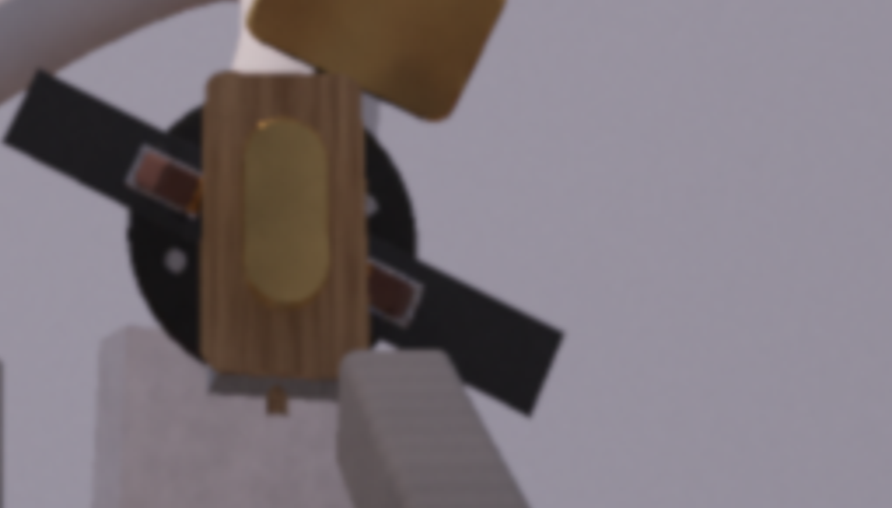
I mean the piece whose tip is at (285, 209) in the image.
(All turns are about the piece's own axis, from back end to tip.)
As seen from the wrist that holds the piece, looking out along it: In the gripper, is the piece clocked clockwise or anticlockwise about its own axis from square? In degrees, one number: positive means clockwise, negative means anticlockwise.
24

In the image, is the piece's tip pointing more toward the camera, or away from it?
Toward
